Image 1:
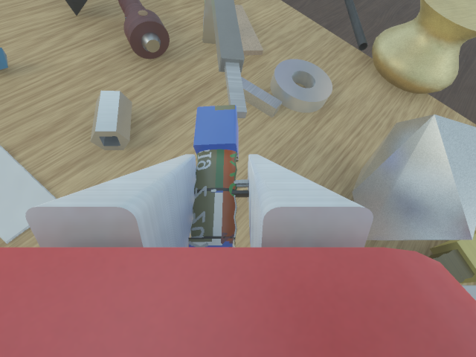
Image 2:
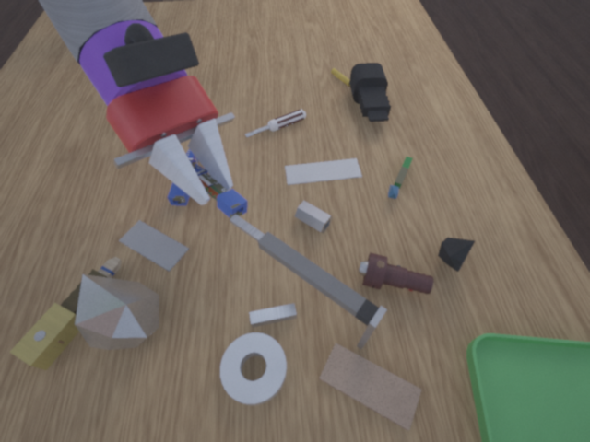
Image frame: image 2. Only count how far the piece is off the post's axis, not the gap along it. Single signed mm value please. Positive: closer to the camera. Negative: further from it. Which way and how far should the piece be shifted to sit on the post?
3.8

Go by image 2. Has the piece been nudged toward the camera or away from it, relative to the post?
Away from it

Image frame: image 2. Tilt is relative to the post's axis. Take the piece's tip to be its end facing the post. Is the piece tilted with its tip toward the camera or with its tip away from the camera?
It's tilted 3° with its tip toward the camera.

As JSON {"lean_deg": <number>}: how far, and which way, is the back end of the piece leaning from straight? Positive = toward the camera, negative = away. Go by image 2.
{"lean_deg": -3}

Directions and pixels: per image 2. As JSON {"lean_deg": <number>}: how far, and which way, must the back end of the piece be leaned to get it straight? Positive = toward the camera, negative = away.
{"lean_deg": 3}

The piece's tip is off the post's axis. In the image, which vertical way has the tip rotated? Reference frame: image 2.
Down

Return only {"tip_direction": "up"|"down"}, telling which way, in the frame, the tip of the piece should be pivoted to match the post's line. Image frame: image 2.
{"tip_direction": "up"}

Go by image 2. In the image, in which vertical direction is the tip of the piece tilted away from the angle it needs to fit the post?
Down

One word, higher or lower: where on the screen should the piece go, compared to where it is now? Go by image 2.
lower

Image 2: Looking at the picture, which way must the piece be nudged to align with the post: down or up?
Down

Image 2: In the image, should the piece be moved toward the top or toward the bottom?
Bottom
